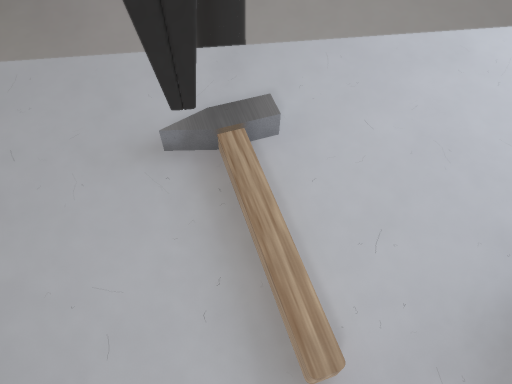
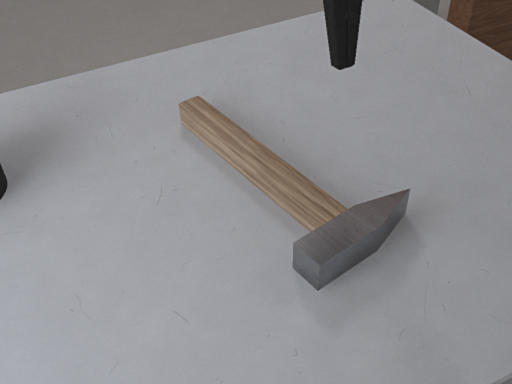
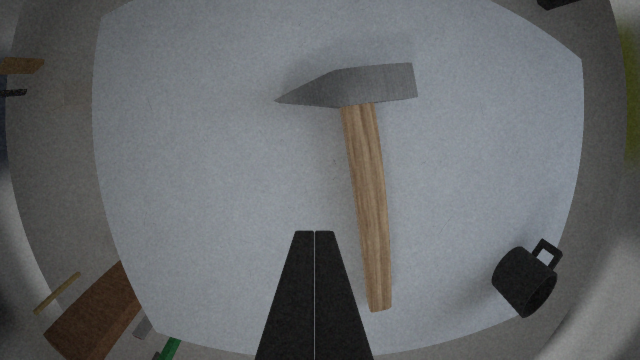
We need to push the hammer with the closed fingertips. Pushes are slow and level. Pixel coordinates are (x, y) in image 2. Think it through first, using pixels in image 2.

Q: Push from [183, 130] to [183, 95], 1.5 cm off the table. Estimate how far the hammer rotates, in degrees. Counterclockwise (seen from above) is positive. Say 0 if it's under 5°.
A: Center of mass: [336, 228]
Looking along the push, its line passes 11.8 cm left of the center of mass.
The fingertip meets that side 57° from head-on, so it slides along it, and the force ends up near the center of mass.
Answer: 0
